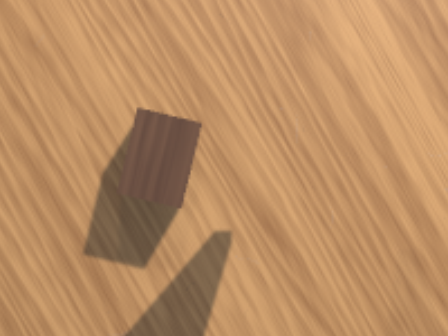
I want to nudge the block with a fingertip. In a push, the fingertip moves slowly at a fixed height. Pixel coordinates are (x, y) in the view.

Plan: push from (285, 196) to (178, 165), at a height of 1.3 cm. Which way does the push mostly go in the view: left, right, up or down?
left

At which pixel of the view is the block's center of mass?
(159, 159)

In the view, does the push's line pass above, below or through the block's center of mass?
Through it

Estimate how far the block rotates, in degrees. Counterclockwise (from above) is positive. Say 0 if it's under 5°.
0
